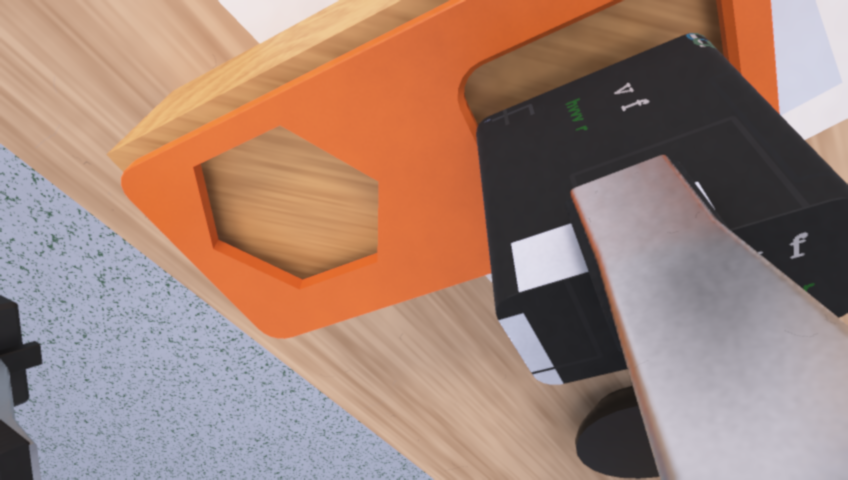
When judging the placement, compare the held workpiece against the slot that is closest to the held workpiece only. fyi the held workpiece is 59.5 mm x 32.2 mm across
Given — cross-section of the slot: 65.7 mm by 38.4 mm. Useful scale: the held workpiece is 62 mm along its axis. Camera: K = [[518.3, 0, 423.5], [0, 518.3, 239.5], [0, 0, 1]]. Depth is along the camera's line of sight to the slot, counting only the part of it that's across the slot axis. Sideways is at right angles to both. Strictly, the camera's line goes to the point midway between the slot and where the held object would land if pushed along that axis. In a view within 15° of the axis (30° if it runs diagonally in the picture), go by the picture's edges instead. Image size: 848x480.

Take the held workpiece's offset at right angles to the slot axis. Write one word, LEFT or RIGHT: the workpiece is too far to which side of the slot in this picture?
LEFT

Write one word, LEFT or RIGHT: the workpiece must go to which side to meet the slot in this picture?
RIGHT

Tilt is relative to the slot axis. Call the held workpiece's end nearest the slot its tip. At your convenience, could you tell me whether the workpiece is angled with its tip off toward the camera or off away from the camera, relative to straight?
Toward

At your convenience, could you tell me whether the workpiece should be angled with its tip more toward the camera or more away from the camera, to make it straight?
Away

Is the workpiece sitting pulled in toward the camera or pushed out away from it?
Pushed out away from the camera, 6.7 mm.

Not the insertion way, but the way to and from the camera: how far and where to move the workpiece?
6.7 mm closer to the camera
